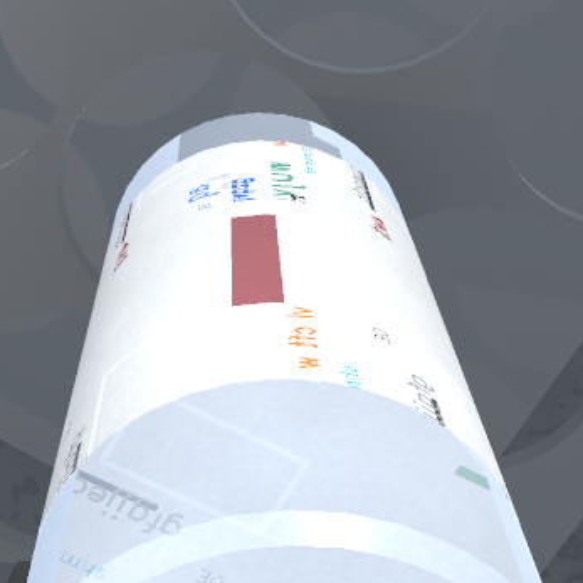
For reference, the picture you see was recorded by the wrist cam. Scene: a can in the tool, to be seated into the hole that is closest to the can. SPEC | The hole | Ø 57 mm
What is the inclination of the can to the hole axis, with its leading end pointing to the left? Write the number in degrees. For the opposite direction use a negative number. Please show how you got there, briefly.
Leading end at (258, 249)
50 mm back along its center line: (266, 387)
If it were straight, that would be at (239, 362)
The difference has a component of 33.1 px to the right
At about 6.9 px/mm, that's 33.1 / 6.9 = 4.8 mm
Its tail end leans asin(4.8 / 50) = 6° that way, so its leading end points to the left
Answer: 6

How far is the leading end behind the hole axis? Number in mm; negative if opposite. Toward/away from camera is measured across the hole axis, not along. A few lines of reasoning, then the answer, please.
Leading end at (258, 249), hole at (202, 195)
Gap along the axis ≈ 11.3 mm
Pushed straight in, it lands at (261, 231)
Its miss has a component of 19.1 px away from the viewer
Scale that way ≈ 4.9 px/mm
Offset = 19.1 / 4.9 = 3.9 mm
Answer: 3.9

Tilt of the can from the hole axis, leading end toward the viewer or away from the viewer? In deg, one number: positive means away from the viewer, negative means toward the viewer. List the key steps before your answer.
Leading end at (258, 249)
50 mm back along its center line: (266, 387)
If it were straight, that would be at (239, 362)
The difference has a component of 18.3 px away from the viewer
At about 6.33 px/mm, that's 18.3 / 6.33 = 2.9 mm
Its tail end leans asin(2.9 / 50) = 3° that way, so its leading end points toward the viewer
Answer: -3

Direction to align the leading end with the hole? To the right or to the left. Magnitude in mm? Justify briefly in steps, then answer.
Leading end at (258, 249), hole at (202, 195)
Gap along the axis ≈ 11.3 mm
Pushed straight in, it lands at (261, 231)
Its miss has a component of 66.2 px to the right
Scale that way ≈ 5.15 px/mm
Offset = 66.2 / 5.15 = 12.9 mm
Answer: Left, 12.9 mm

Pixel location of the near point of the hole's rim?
(237, 55)
